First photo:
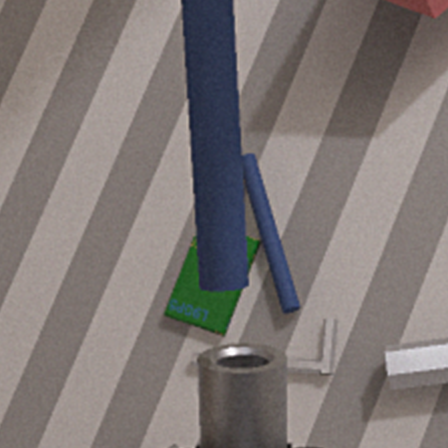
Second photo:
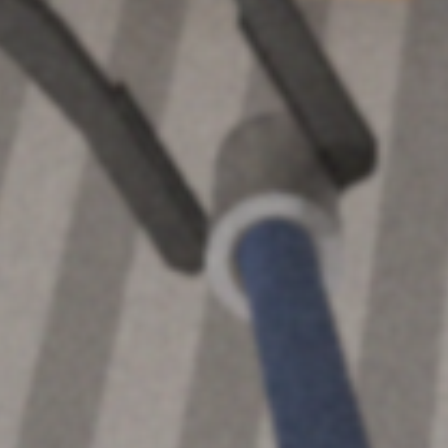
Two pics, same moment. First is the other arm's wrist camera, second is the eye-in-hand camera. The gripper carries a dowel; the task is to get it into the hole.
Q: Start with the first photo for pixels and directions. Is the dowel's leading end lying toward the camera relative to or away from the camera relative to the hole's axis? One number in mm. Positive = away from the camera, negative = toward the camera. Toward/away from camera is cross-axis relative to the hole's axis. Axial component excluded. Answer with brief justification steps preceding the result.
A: The first photo: tip at (224, 286), hole at (242, 357)
The second photo: tip at (277, 254), hole at (276, 261)
Let g be the gap along the axis, d the offset away from the first photo's camera, and s the offset to the right in the first photo
s ≈ -2.3 mm
In the first photo it looks 9.4 mm out along the axis: 0.95 g + 0.33 d = 9.4
In the second photo it looks -0.6 mm out along the axis: 0.32 g + 0.82 d + 0.47 s = -0.6
Solving: g = 11.2 mm, d = -3.8 mm
Answer: -3.8
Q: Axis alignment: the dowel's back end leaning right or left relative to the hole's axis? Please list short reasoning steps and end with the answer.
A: Tip at (224, 286)
30 mm back along its center line: (210, 51)
If it were straight, that would be at (218, 51)
The difference has a component of 8.7 px left
At about 7.99 px/mm, that's 8.7 / 7.99 = 1.1 mm
Its back end leans asin(1.1 / 30) = 2° that way, so its tip points right
Answer: Left
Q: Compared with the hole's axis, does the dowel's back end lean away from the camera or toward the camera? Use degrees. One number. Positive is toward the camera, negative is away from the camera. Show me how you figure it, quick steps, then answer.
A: If it were straight, the dowel would be seen about 75° from end-on
It's seen about 80° from end-on
Its back end leans 80 - 75 = 5° away from the camera, so its tip points toward the camera
Answer: -5
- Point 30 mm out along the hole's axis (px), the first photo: (238, 139)
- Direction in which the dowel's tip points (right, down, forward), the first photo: [0.05, 0.97, 0.23]
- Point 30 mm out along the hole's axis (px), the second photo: (279, 383)
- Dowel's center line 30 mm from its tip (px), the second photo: (313, 407)
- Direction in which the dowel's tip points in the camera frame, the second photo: [-0.10, -0.39, 0.92]
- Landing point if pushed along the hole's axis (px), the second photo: (276, 214)
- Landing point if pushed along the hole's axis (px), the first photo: (226, 367)
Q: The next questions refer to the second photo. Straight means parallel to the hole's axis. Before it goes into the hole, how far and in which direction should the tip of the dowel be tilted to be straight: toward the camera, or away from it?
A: 4° away from the camera
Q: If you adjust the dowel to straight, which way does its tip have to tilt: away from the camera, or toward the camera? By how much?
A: Away from the camera, 4 degrees
